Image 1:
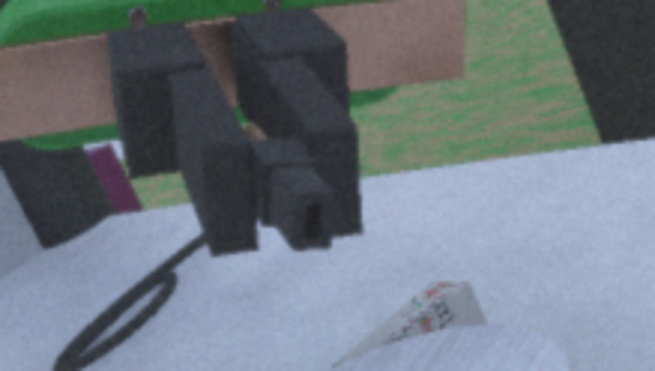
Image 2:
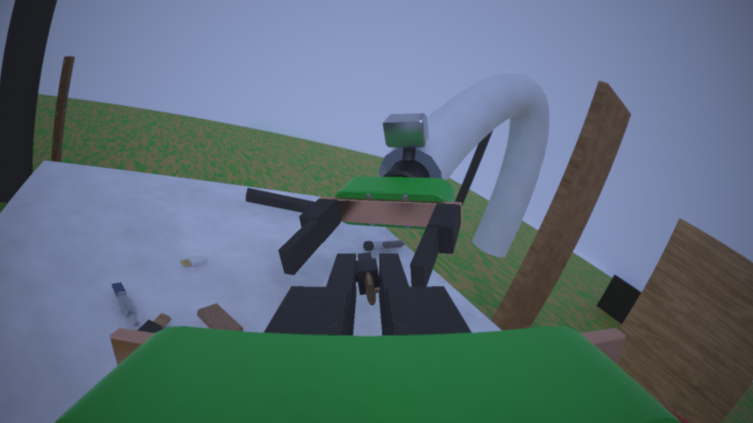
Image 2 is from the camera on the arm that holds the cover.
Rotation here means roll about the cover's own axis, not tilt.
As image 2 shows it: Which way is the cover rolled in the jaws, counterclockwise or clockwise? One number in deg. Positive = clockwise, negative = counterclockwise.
-7
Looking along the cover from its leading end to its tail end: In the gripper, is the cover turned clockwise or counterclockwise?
clockwise
